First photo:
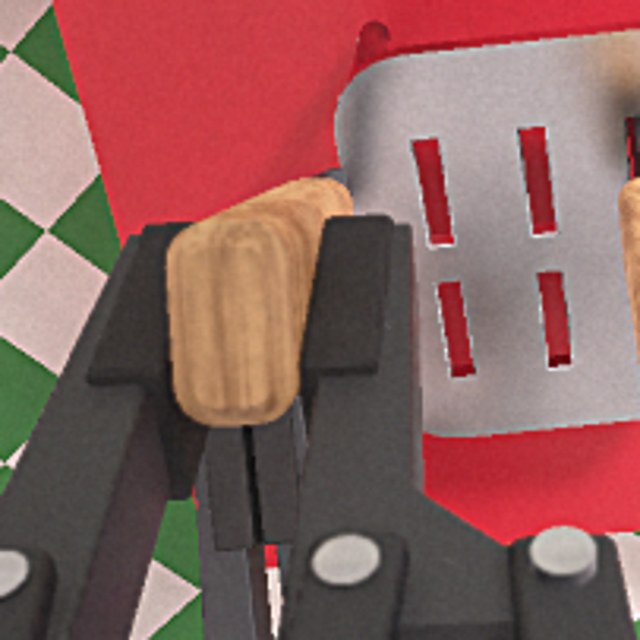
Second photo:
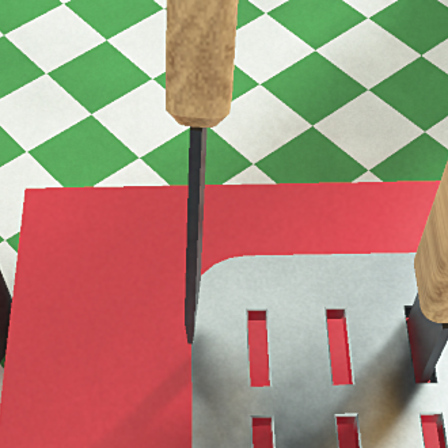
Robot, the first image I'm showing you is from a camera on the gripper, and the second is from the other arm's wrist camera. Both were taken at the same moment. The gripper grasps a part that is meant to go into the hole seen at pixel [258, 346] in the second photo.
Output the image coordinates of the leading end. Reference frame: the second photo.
(191,334)
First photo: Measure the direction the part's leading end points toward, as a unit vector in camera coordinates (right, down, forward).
[-0.05, -0.09, 0.99]
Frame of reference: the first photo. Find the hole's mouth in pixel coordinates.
(433,194)
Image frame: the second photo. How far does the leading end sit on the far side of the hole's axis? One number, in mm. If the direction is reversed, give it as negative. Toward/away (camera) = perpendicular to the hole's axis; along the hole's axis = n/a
-1
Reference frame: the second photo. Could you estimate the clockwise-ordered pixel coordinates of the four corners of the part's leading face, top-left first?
(190,325), (195,325), (192,344), (187,344)
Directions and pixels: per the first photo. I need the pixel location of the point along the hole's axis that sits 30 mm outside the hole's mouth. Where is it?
(425,290)
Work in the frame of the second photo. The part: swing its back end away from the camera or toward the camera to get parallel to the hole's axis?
Toward
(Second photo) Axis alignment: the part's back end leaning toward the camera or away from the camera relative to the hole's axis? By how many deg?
Away, 23.2°
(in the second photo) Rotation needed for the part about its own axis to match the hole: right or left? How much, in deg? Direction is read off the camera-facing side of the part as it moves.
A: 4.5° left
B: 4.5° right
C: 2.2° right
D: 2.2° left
B
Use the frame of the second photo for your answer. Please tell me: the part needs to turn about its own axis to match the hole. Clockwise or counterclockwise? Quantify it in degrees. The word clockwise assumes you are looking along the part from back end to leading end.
Counterclockwise, 4.5°
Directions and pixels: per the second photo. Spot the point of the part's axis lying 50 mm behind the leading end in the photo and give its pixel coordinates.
(201,63)
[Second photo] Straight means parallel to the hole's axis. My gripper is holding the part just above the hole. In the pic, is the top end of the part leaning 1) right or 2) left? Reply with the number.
1
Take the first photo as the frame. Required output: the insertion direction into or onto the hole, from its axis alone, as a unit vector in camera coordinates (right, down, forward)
[-0.03, -0.47, 0.88]
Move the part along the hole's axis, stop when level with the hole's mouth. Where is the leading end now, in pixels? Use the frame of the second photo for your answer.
(192,348)
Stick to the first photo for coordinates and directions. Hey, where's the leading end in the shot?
(346,218)
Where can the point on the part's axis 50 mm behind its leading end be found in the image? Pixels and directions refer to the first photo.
(309,251)
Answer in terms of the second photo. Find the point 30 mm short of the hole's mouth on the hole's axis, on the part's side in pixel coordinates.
(266,247)
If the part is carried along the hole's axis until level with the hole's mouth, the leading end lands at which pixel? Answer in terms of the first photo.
(348,204)
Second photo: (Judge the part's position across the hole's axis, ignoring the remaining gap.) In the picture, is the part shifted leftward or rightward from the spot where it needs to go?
It's shifted leftward.
